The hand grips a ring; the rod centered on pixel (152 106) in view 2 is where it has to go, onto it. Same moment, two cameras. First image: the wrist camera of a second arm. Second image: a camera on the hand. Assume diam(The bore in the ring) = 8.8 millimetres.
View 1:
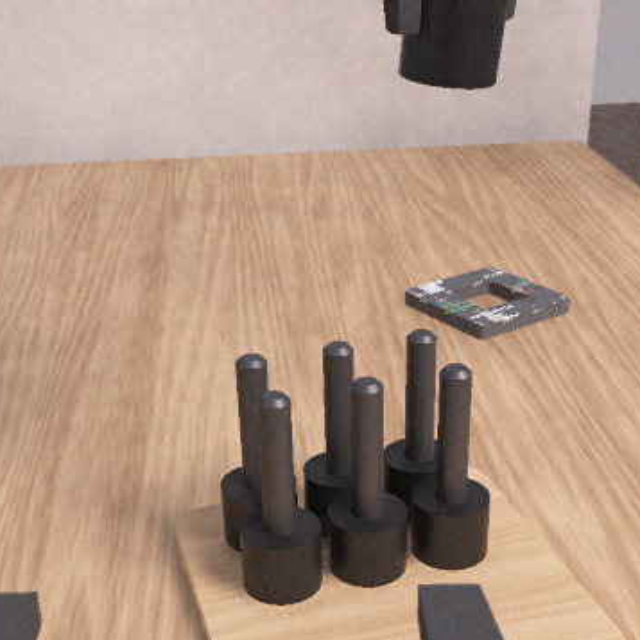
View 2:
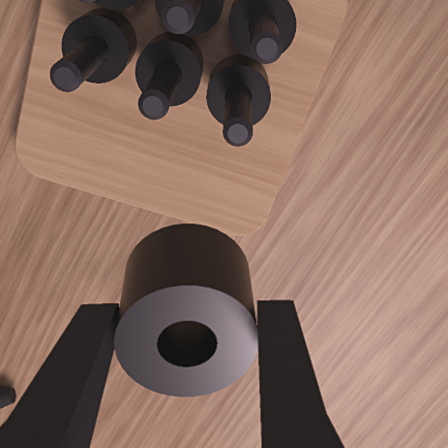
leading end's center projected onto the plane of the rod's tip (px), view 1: (437, 378)
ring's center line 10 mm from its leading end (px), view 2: (187, 313)
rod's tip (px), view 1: (366, 381)
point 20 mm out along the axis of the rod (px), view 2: (141, 129)

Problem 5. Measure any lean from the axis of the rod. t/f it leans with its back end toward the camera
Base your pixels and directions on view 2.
false

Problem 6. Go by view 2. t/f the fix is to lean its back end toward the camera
true

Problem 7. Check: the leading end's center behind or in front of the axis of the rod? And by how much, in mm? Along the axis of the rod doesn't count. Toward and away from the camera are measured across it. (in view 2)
4.8 mm behind

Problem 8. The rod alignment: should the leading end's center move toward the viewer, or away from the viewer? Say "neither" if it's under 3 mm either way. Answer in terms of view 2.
toward
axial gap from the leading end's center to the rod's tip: 70.7 mm
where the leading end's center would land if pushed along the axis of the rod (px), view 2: (208, 141)
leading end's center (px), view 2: (187, 276)

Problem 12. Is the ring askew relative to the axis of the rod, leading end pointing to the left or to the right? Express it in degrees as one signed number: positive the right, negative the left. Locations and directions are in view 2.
-5.3
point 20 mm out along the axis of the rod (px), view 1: (366, 304)
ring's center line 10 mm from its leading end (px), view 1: (453, 29)
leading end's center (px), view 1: (446, 78)

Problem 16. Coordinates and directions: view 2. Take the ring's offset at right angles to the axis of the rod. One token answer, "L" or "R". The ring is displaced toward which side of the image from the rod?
R

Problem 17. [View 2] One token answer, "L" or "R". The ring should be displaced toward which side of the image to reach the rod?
L
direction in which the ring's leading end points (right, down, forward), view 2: [-0.08, -0.49, 0.87]

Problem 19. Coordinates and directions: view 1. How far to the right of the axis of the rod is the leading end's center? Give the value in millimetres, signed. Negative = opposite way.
17.4

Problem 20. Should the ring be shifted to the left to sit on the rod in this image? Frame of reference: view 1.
Yes
